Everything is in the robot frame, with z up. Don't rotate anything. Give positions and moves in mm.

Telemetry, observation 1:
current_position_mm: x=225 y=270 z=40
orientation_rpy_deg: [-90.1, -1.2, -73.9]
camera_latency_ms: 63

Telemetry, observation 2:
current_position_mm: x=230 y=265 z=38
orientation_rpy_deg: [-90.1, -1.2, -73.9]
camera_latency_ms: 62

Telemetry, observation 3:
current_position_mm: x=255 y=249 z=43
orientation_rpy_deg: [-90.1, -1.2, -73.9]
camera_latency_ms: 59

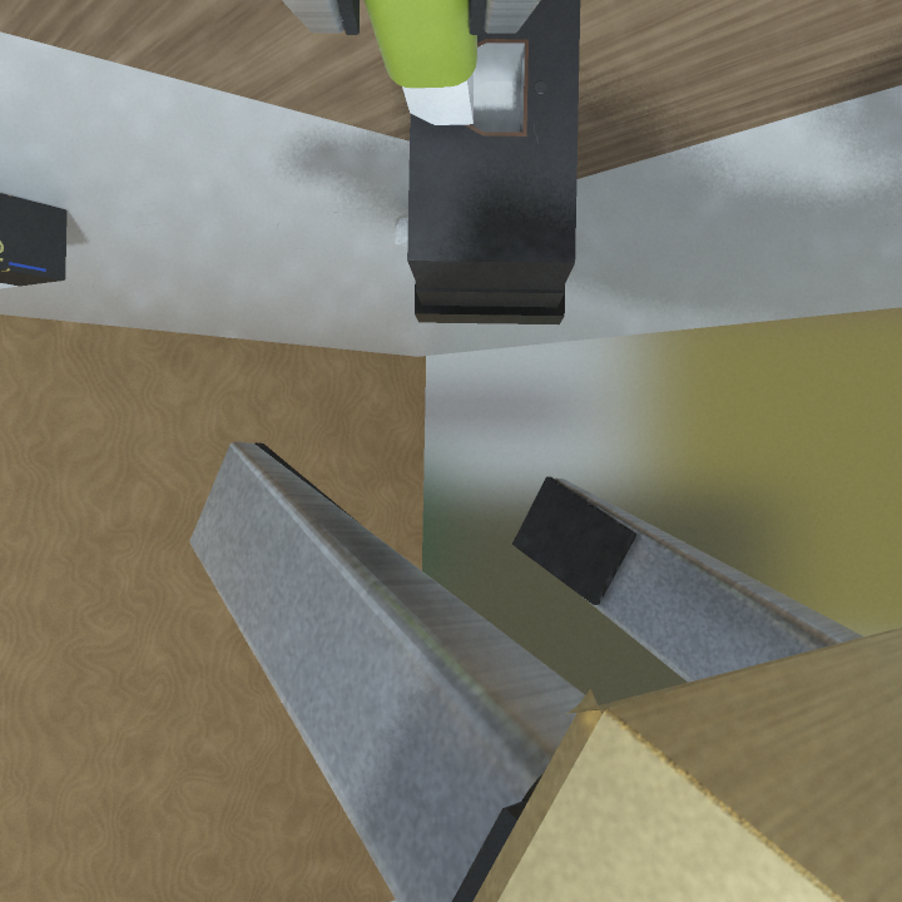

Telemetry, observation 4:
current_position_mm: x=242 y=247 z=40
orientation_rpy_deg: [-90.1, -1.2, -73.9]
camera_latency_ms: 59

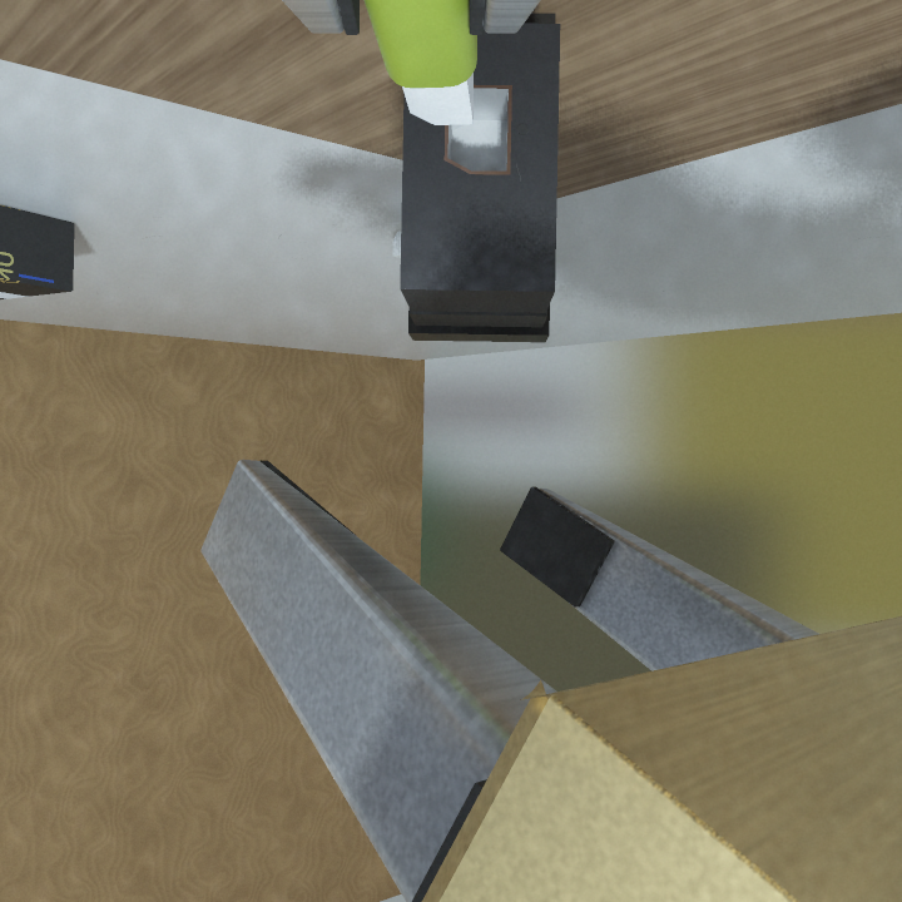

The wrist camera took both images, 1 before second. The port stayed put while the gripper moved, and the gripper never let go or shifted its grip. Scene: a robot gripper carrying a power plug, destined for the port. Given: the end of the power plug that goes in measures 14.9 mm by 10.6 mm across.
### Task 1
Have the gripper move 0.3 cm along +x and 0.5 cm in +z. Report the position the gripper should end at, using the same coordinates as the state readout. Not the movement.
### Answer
x=245 y=247 z=45
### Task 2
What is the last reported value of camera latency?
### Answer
59 ms
